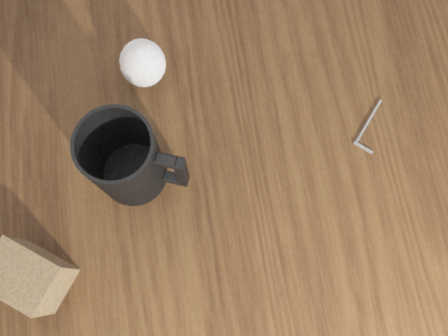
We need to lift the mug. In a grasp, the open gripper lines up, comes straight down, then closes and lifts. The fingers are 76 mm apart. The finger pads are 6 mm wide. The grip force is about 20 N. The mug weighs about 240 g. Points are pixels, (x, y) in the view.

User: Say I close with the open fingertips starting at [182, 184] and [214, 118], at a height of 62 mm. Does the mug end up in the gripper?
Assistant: No
